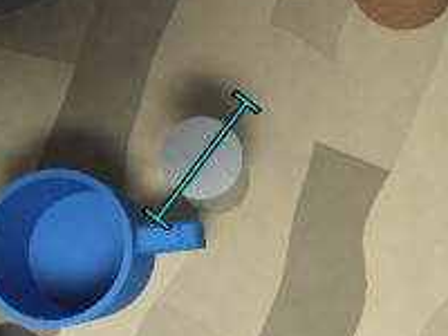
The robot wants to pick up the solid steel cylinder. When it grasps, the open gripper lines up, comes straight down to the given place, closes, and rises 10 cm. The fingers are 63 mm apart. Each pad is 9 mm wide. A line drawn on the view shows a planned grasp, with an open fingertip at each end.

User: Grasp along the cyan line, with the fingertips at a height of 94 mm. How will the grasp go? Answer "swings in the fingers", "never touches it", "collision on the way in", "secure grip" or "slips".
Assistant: secure grip
